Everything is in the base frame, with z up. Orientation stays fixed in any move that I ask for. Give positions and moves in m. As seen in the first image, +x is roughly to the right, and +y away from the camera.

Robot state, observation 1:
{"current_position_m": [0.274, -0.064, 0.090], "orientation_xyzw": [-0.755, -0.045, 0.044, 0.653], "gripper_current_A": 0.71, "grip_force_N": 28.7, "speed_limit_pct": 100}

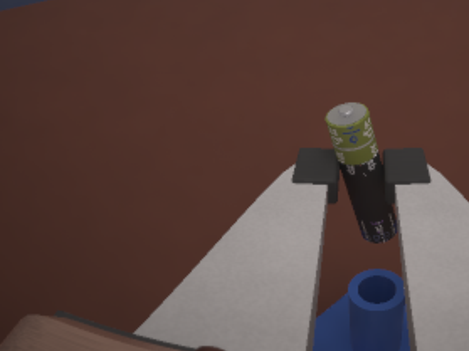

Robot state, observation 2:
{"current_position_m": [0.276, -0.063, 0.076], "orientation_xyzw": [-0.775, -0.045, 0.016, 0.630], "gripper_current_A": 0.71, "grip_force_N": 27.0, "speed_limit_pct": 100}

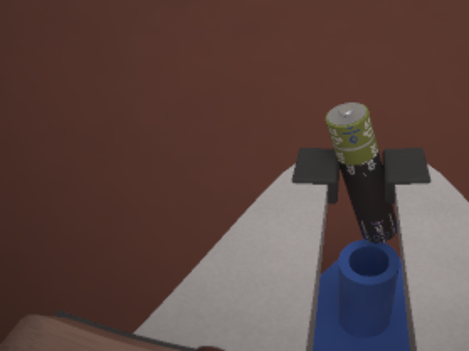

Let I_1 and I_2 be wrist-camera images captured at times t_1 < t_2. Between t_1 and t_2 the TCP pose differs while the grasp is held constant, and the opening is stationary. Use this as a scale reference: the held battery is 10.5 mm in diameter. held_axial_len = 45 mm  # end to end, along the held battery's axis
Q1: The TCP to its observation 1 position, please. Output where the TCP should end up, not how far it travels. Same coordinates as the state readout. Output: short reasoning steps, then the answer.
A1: Now at [0.276, -0.063, 0.076]
Move by [-0.002, -0.001, 0.014]
x: 0.276 - 0.002 = 0.274
y: -0.063 - 0.001 = -0.064
z: 0.076 + 0.014 = 0.090
Final answer: [0.274, -0.064, 0.090]
